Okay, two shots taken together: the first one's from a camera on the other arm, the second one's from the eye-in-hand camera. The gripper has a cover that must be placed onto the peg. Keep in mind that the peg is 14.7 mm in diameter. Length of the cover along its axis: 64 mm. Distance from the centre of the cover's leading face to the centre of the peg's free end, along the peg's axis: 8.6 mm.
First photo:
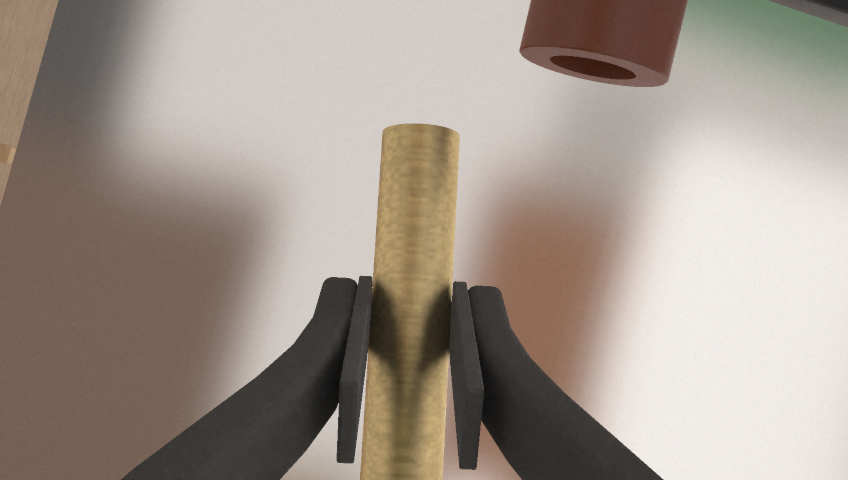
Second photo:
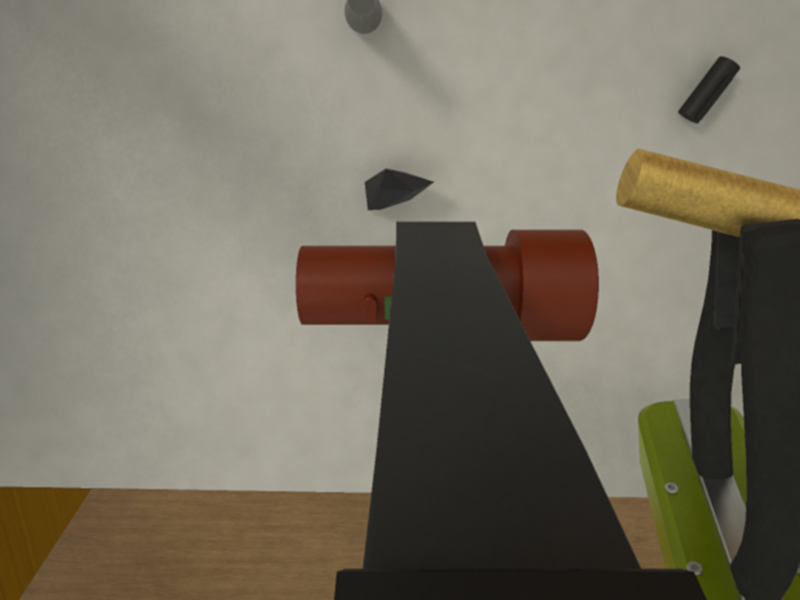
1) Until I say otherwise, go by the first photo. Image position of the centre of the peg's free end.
[421, 134]

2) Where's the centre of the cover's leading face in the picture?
[592, 67]

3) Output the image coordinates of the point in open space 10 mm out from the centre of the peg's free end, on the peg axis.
[424, 83]

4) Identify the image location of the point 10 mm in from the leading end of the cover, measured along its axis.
[605, 10]

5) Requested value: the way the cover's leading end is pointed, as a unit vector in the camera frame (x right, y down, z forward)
[-0.23, 0.97, 0.04]

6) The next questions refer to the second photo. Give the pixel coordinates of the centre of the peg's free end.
[628, 177]

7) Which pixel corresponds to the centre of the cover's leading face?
[579, 285]

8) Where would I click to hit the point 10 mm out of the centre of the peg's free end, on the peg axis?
[590, 167]

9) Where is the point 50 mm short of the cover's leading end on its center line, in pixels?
[363, 285]

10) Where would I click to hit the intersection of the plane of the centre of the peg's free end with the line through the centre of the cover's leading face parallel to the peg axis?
[616, 294]

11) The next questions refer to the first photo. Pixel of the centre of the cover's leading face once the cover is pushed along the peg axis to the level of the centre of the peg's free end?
[590, 116]

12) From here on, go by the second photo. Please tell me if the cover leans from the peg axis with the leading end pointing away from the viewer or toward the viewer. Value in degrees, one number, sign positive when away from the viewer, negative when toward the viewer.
+5

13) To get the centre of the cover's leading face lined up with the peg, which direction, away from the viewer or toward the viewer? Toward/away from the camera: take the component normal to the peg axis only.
away

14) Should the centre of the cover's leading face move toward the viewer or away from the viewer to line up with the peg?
away

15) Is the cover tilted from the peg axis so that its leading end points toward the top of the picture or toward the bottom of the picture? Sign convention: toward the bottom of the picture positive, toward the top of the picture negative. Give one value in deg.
-14

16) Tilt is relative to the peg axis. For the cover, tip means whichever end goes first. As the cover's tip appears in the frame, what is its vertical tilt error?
Tip tilted up

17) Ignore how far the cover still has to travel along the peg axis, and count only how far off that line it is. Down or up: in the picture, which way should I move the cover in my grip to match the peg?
up

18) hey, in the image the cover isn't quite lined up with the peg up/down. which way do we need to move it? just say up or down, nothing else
up

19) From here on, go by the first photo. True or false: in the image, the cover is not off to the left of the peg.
True

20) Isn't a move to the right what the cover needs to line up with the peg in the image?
No
